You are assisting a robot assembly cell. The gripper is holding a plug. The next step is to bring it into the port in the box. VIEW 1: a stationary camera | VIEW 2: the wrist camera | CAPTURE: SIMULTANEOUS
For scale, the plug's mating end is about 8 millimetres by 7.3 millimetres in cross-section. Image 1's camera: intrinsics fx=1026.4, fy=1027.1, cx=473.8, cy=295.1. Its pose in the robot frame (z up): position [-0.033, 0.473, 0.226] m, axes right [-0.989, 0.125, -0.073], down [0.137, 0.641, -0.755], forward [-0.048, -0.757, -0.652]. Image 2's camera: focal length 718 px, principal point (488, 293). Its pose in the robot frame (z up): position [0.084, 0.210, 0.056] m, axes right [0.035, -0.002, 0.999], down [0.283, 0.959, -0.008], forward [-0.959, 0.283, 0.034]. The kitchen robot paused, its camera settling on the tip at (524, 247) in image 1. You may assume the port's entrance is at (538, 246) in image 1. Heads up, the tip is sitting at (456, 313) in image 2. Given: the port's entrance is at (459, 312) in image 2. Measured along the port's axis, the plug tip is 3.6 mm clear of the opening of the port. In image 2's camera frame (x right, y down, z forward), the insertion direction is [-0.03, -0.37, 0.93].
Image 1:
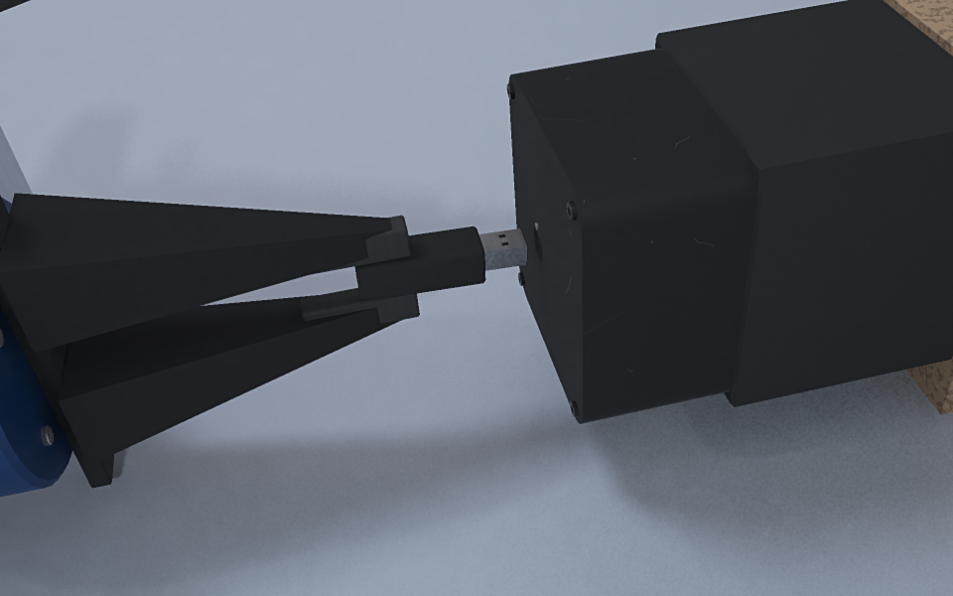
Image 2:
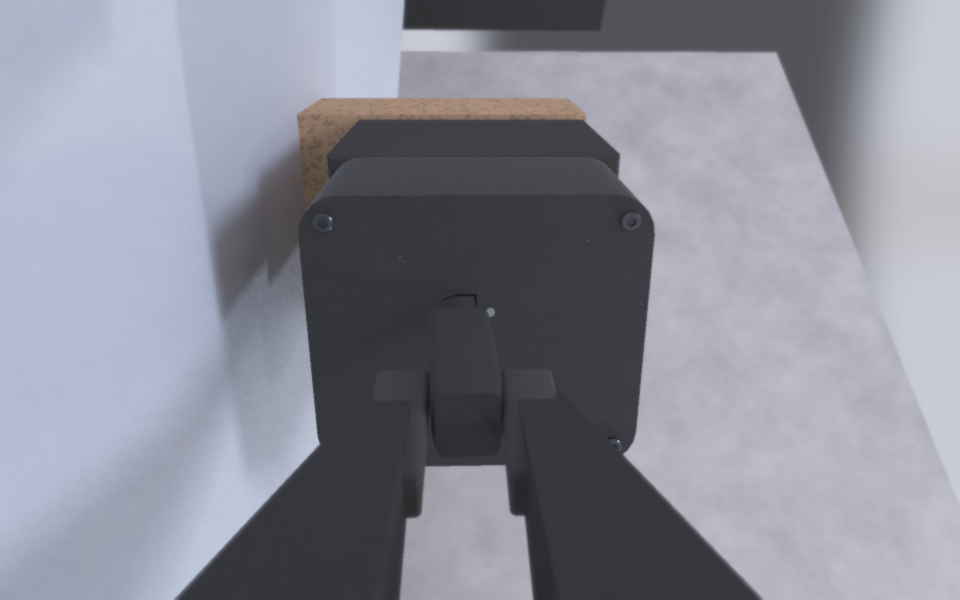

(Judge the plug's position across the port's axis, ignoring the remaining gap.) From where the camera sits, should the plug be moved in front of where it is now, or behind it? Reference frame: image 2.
behind

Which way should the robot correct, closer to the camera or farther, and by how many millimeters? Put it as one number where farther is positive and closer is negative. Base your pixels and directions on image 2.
+1 mm

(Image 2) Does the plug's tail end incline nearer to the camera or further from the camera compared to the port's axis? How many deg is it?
nearer, 1°

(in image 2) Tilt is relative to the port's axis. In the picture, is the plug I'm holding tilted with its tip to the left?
Yes

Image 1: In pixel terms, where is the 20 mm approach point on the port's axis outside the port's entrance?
(465, 260)

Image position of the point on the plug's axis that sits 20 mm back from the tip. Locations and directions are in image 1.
(451, 258)

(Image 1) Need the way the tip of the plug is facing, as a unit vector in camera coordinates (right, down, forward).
[0.98, -0.15, 0.14]

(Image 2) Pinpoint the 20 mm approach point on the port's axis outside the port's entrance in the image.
(459, 353)

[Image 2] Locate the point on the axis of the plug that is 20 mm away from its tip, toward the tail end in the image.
(460, 354)

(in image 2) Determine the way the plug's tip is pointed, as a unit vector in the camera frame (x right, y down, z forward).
[-0.08, -0.35, 0.93]

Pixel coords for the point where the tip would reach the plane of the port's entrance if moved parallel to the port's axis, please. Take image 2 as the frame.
(456, 307)

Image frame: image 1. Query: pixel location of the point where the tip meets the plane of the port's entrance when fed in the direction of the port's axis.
(537, 245)
